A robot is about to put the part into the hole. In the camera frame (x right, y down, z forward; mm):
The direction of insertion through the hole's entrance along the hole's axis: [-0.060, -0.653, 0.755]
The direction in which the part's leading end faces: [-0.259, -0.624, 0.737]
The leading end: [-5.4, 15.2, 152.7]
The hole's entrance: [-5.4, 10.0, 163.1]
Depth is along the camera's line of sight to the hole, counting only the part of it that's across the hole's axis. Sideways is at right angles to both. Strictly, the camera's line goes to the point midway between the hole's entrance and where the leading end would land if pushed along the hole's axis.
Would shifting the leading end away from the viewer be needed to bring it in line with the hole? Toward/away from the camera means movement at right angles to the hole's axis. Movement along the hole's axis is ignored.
Yes

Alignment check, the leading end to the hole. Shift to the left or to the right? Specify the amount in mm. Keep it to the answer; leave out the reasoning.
Right, 0.7 mm

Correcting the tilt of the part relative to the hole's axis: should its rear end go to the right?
No

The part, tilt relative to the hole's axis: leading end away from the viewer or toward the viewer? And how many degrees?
0°
